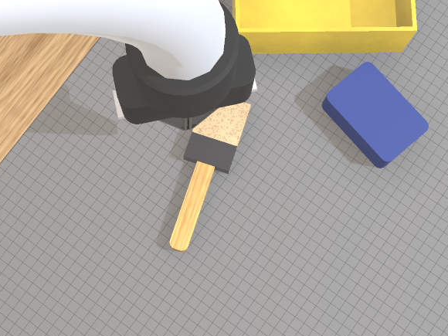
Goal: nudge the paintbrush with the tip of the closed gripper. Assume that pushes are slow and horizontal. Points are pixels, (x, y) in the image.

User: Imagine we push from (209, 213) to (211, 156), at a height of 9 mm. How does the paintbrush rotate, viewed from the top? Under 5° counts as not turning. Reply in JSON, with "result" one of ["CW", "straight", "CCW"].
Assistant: {"result": "straight"}
